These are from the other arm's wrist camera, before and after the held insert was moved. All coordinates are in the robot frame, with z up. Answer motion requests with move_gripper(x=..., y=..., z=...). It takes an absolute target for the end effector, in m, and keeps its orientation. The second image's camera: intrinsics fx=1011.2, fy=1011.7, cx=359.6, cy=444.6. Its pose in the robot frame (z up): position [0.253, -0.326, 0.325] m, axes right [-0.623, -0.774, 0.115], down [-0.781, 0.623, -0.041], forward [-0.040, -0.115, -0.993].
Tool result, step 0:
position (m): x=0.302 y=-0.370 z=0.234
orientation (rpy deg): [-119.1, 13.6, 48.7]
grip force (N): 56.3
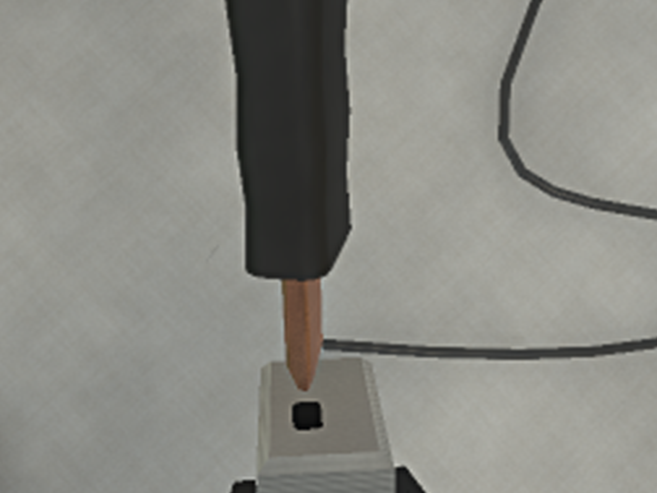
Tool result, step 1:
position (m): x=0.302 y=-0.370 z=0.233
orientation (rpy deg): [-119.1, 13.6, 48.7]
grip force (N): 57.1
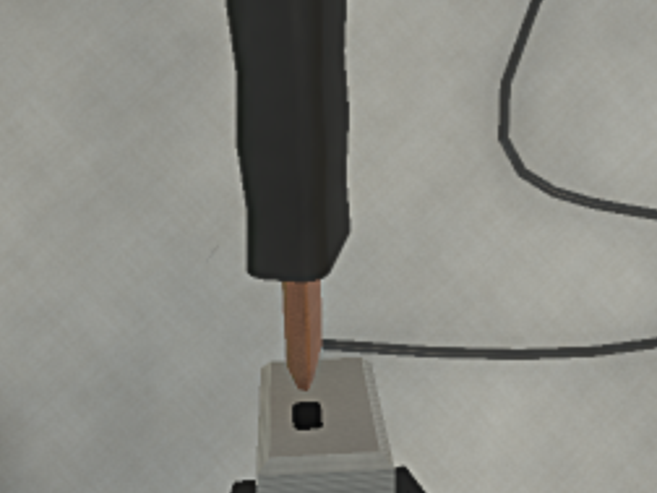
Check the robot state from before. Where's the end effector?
x=0.302 y=-0.370 z=0.233
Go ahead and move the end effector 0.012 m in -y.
move_gripper(x=0.302, y=-0.382, z=0.233)
